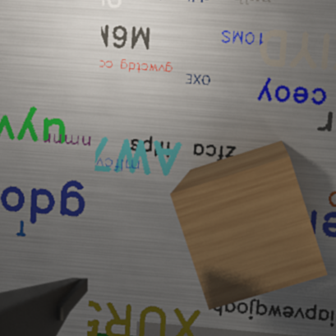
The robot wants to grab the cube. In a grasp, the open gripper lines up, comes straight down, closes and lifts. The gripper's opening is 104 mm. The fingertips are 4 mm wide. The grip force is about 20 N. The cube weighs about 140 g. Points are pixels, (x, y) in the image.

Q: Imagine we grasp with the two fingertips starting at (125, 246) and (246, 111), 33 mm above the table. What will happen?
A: It slips out as the fingers close.
